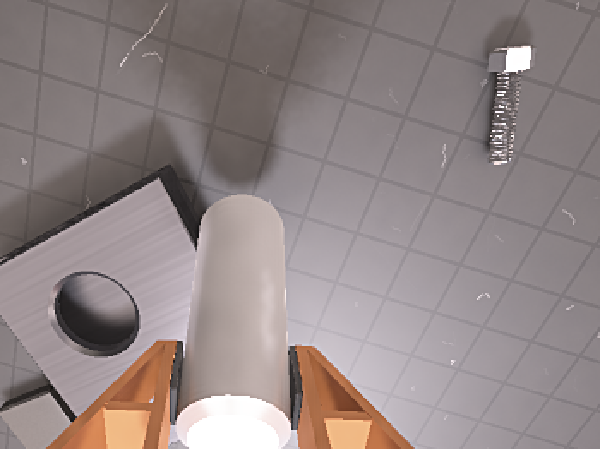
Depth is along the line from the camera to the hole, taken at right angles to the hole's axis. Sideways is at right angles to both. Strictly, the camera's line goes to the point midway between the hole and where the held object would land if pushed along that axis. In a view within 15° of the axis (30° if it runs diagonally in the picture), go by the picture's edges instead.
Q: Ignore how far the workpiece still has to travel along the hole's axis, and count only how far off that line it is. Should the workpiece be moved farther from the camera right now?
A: Yes

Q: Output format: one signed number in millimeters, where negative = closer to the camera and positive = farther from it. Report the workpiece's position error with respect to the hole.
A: -40.4

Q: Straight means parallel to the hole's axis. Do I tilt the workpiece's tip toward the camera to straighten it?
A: No.

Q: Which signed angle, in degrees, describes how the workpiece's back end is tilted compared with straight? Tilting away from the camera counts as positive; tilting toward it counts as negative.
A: +16°

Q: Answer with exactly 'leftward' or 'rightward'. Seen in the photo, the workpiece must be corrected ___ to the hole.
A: leftward

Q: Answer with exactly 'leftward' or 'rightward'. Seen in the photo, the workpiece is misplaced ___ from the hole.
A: rightward

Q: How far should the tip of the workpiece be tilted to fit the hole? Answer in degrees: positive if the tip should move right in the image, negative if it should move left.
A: +11°

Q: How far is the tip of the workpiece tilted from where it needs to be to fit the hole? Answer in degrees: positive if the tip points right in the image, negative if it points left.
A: -11°
